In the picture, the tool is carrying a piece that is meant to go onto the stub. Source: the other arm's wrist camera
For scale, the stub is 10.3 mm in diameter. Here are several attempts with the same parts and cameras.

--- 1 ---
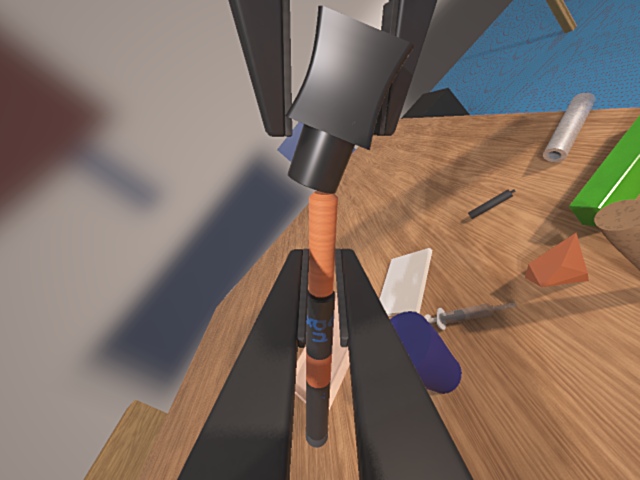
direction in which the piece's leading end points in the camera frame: [-0.36, 0.87, 0.35]

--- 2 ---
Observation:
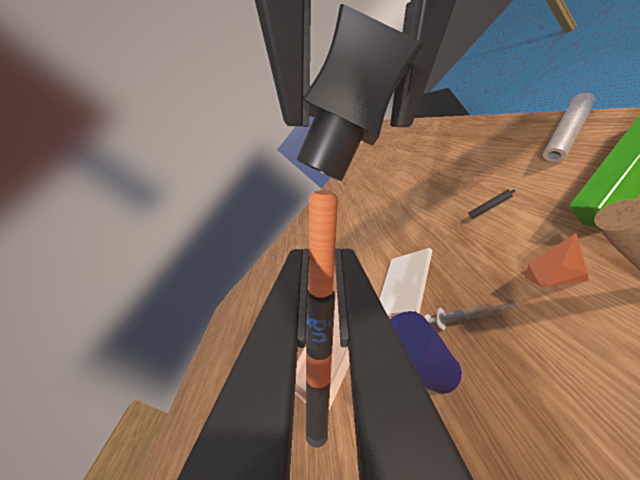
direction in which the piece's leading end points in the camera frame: [-0.42, 0.89, 0.19]

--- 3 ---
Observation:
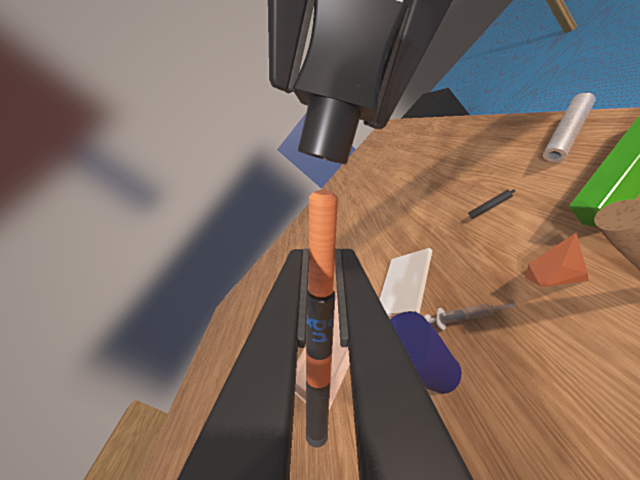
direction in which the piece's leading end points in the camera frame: [-0.26, 0.94, 0.24]

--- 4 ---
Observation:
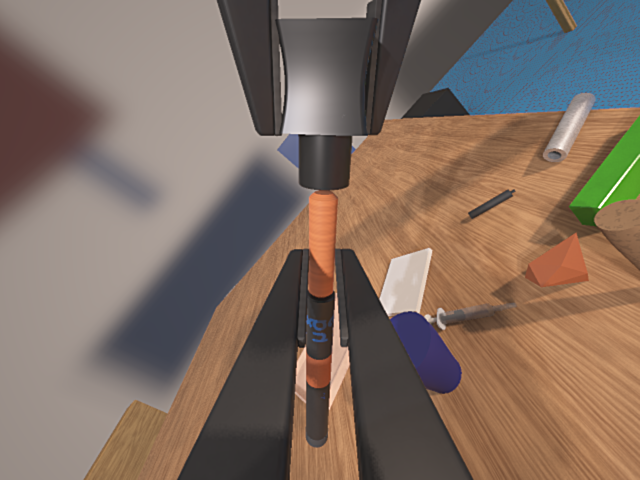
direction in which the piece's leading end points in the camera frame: [-0.02, 0.91, 0.42]

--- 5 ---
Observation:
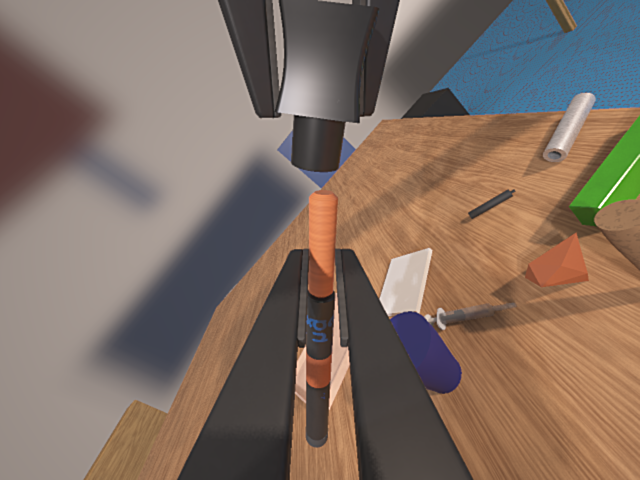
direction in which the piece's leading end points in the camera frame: [-0.11, 0.87, 0.49]
